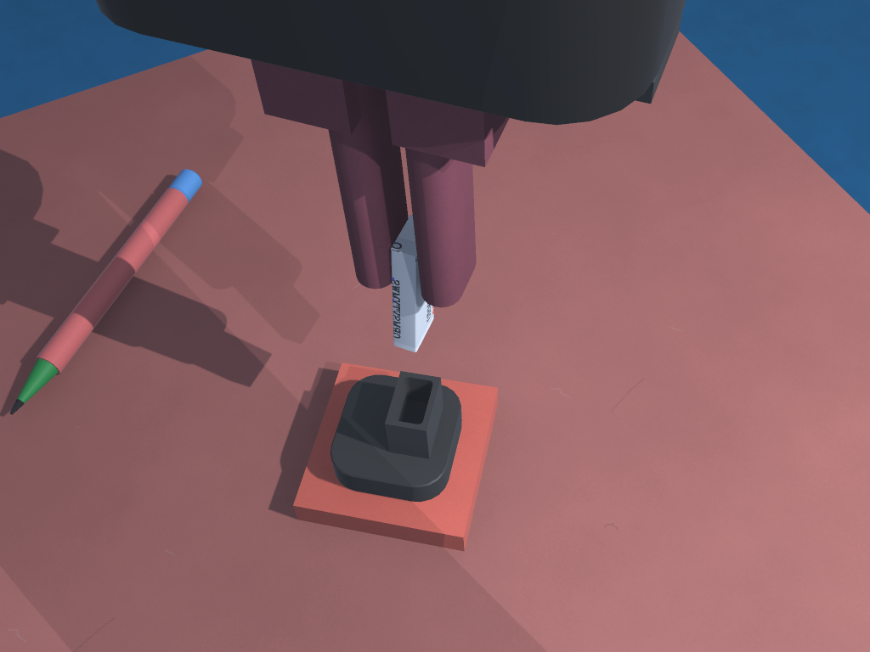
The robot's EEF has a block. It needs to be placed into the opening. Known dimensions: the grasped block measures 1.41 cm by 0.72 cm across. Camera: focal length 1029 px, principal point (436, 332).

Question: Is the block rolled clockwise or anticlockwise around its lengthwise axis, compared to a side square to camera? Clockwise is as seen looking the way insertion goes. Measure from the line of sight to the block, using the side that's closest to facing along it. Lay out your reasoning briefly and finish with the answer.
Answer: Across its tip, its midline runs from (402, 328) to (425, 335)
Square to the camera, that would run from (401, 331) to (426, 331)
So it's rolled about 22° clockwise
Final answer: Clockwise
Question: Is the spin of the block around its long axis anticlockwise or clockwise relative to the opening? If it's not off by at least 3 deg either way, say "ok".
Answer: Clockwise
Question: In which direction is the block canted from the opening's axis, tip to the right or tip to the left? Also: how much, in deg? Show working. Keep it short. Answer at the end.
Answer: Tip at (413, 331)
30 mm back along its center line: (413, 262)
If it were straight, that would be at (406, 265)
The difference has a component of 7.5 px to the right
At about 3.7 px/mm, that's 7.5 / 3.7 = 2.0 mm
Its top leans asin(2.0 / 30) = 4° that way, so its tip points to the left
Final answer: Left, 4 deg
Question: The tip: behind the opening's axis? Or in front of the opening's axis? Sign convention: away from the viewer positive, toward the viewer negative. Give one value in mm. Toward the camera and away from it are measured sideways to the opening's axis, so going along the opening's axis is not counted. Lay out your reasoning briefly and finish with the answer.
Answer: Tip at (413, 331), opening at (413, 400)
Gap along the axis ≈ 23.3 mm
Pushed straight in, it lands at (418, 376)
Its miss has a component of 23.0 px away from the viewer
Scale that way ≈ 2.69 px/mm
Offset = 23.0 / 2.69 = 8.6 mm
Final answer: 8.6
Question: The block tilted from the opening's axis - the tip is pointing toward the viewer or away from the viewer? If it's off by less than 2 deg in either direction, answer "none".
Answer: none
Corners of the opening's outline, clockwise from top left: (404, 376), (433, 381), (421, 425), (391, 419)
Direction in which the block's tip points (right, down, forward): [-0.02, 0.62, 0.78]
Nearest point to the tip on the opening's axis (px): (407, 356)
